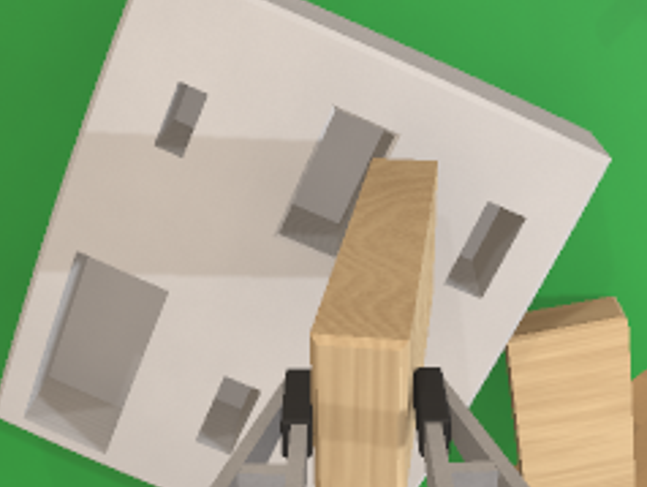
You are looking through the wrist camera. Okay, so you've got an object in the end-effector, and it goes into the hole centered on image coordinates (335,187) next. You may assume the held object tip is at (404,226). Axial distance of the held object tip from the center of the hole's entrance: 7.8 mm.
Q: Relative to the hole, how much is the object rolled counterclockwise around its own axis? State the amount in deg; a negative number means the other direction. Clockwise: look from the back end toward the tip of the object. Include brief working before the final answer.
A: Across its tip, its midline runs from (377,225) to (430,227)
Matched to the hole, that would run from (380,215) to (428,237)
So it's rolled about 24° counterclockwise
Answer: +24
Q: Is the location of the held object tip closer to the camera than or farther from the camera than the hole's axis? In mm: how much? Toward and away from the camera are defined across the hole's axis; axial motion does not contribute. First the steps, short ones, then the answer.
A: Tip at (404,226), hole at (335,187)
Gap along the axis ≈ 7.8 mm
Pushed straight in, it lands at (403,214)
Its miss has a component of 26.4 px farther from the camera
Scale that way ≈ 3.8 px/mm
Offset = 26.4 / 3.8 = 6.9 mm
Answer: farther, 6.9 mm
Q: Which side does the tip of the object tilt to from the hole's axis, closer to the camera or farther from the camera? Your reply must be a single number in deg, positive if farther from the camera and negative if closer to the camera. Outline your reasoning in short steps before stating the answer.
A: Tip at (404,226)
50 mm back along its center line: (380,334)
If it were straight, that would be at (412,326)
The difference has a component of 8.8 px farther from the camera
At about 4.62 px/mm, that's 8.8 / 4.62 = 1.9 mm
Its back end leans asin(1.9 / 50) = 2° that way, so its tip points closer to the camera
Answer: -2
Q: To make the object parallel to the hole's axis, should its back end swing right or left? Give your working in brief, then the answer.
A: Tip at (404,226)
50 mm back along its center line: (380,334)
If it were straight, that would be at (412,326)
The difference has a component of 31.4 px left
At about 5.3 px/mm, that's 31.4 / 5.3 = 5.9 mm
Its back end leans asin(5.9 / 50) = 7° that way, so its tip points right
Answer: right
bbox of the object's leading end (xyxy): [377, 161, 432, 288]
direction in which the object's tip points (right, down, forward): [0.13, -0.34, 0.93]
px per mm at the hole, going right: 4.1
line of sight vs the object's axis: 25 deg
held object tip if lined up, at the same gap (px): (334,198)
